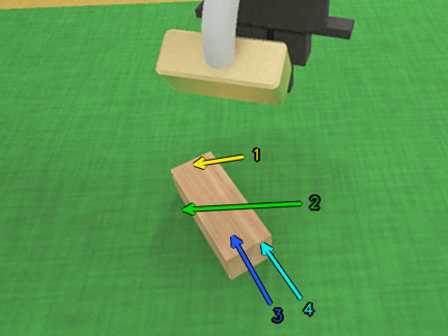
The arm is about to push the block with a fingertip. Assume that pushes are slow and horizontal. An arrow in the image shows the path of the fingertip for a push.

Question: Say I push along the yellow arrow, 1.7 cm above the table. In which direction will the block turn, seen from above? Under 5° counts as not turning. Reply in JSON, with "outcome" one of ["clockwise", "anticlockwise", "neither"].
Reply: {"outcome": "anticlockwise"}

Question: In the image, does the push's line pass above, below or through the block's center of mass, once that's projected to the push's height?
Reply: Above it

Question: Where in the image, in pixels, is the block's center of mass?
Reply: (220, 211)

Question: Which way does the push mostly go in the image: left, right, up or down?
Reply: left

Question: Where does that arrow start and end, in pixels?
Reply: From (242, 156) to (195, 164)
